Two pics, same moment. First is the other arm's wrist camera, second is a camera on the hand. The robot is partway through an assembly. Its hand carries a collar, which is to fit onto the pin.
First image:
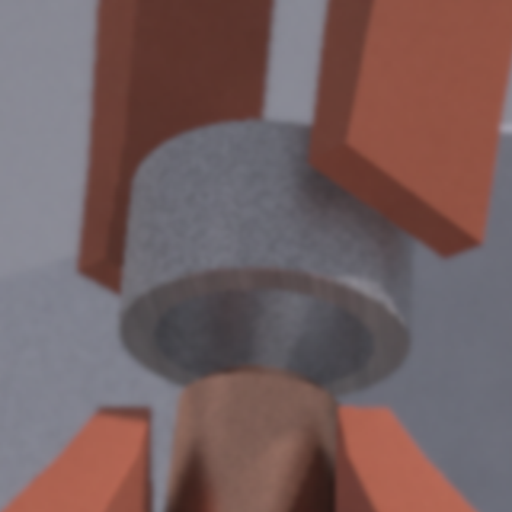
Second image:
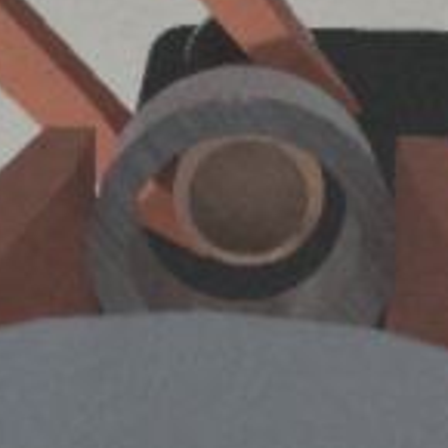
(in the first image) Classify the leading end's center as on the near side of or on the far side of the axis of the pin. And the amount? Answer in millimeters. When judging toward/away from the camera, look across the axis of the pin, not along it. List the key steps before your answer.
The first image: leading end at [264, 343], pin at [262, 395]
The second image: leading end at [242, 203], pin at [248, 198]
Let g be the gap along the axis, d the offset away from the first image's camera, and s the offset to the right in the first image
s ≈ -0.5 mm
In the first image it looks 6.1 mm out along the axis: 0.9 g - 0.43 d = 6.1
In the second image it looks 0.6 mm out along the axis: 0.29 g + 0.65 d + 0.7 s = 0.6
Solving: g = 6.2 mm, d = -1.3 mm
Final answer: 1.3 mm to the near side
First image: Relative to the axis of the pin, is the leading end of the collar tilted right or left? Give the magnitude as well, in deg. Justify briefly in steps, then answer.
Leading end at [264, 343]
10 mm back along its center line: [268, 268]
If it were straight, that would be at [271, 269]
The difference has a component of 3.0 px left
At about 8.34 px/mm, that's 3.0 / 8.34 = 0.4 mm
Its rear end leans asin(0.4 / 10) = 2° that way, so its leading end points right
Final answer: 2° right
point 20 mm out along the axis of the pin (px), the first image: [277, 247]
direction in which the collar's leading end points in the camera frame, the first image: [-0.05, 0.93, -0.37]
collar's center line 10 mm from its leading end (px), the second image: [243, 226]
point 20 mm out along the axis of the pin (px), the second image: [246, 250]
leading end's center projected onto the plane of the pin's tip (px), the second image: [243, 189]
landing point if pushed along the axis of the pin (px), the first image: [259, 390]
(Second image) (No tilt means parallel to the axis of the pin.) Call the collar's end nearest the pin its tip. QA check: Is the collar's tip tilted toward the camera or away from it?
The tip is tilted 2° away from the camera.
